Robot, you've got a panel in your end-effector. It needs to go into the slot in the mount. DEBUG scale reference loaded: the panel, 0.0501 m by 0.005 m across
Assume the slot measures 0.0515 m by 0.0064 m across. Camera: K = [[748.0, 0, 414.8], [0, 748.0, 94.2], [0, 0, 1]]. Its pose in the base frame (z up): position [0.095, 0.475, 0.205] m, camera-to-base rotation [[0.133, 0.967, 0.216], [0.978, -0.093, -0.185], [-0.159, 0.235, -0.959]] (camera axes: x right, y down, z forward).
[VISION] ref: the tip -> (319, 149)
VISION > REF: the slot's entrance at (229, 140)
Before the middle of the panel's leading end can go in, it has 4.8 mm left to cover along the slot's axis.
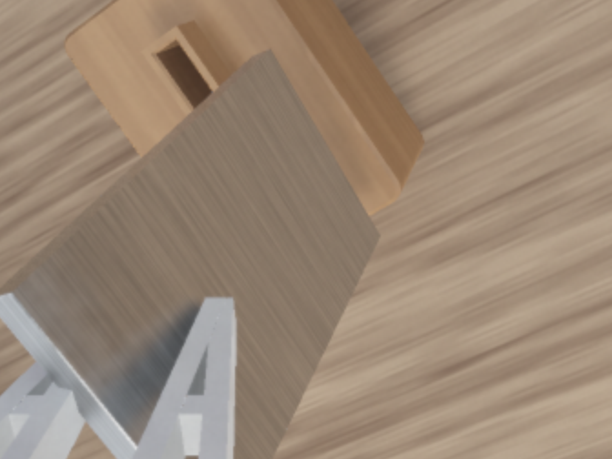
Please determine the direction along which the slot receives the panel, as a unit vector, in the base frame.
[0.00, 0.00, -1.00]

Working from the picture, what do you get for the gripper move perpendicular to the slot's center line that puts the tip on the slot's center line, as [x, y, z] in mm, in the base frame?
[-2.6, -22.8, 0.0]

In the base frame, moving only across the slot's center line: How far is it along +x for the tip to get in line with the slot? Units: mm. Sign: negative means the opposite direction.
-3

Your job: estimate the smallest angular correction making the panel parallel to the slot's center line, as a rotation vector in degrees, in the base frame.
[-8, -13, 0]

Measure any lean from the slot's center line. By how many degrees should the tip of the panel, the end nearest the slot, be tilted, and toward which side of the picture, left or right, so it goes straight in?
6° to the left

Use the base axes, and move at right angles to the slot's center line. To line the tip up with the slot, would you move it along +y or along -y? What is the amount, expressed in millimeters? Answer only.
-y, 23 mm

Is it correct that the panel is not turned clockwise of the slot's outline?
No

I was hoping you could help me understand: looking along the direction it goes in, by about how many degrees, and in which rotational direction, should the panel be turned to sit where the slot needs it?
9° counterclockwise

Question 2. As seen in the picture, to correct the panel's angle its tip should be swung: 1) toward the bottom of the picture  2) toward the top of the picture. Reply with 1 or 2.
1

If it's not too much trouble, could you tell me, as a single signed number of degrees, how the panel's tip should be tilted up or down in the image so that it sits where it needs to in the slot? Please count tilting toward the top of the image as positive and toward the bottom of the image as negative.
-14°

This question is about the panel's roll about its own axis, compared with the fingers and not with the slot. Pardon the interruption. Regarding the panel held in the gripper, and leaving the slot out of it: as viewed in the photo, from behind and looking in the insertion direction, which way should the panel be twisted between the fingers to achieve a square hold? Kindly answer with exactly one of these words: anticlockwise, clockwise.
clockwise

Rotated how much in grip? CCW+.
+27°
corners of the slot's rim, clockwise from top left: (154, 54), (174, 39), (303, 223), (282, 236)
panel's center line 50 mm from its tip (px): (207, 306)
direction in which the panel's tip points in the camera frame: [0.26, -0.45, 0.85]
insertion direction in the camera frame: [0.16, -0.24, 0.96]
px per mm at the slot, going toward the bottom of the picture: 4.1
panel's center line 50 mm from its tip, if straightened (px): (229, 246)
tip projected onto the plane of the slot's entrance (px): (325, 142)
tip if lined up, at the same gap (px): (221, 146)
